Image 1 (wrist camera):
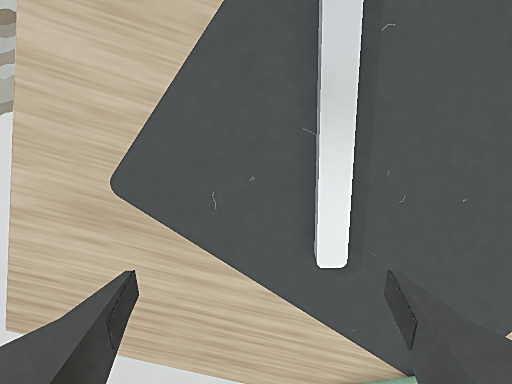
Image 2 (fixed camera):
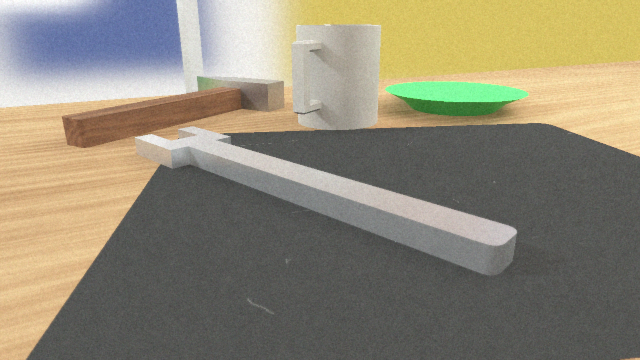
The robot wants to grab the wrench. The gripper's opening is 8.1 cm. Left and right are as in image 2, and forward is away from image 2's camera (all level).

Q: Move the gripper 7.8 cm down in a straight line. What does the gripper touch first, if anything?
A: Nothing
